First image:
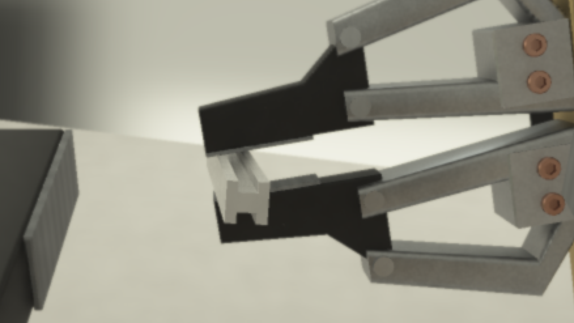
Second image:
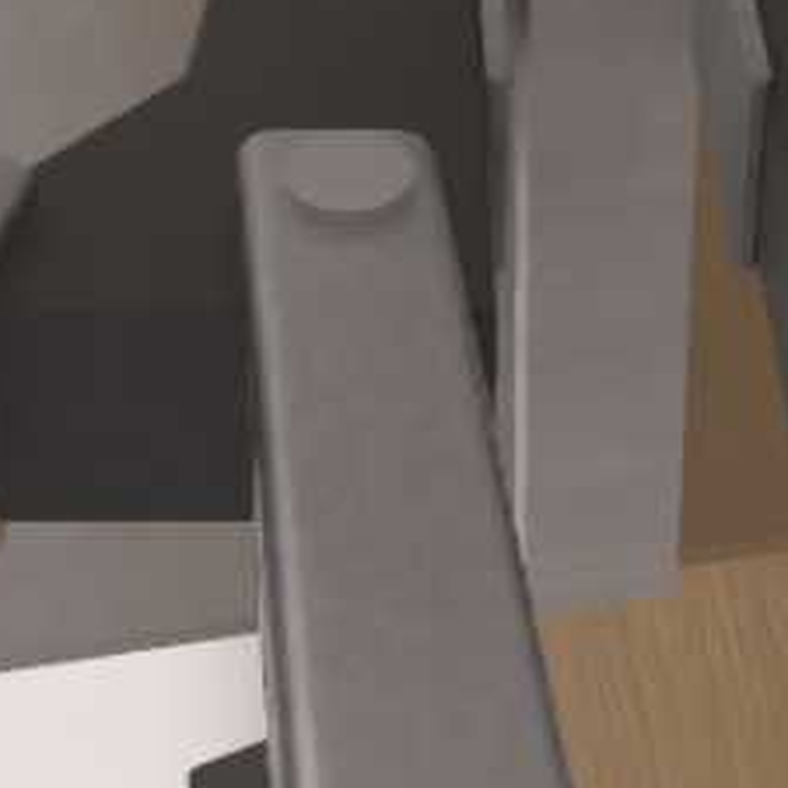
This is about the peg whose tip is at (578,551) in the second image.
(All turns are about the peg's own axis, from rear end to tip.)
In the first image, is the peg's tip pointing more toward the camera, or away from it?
Toward
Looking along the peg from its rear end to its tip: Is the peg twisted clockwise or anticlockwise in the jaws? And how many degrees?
Anticlockwise, 13 degrees
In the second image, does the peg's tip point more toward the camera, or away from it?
Away
